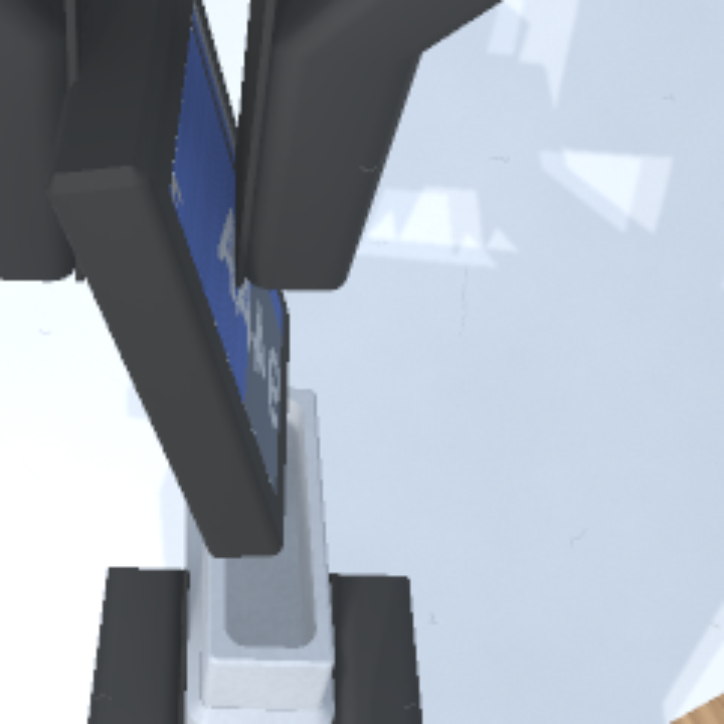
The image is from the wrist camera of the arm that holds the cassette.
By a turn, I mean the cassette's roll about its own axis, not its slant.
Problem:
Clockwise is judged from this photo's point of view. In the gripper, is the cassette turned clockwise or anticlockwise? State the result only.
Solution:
clockwise

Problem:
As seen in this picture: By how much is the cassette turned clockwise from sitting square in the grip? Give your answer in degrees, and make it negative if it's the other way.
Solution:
3.9

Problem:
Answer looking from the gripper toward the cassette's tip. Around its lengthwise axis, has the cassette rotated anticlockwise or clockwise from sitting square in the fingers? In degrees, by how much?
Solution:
3.9° clockwise
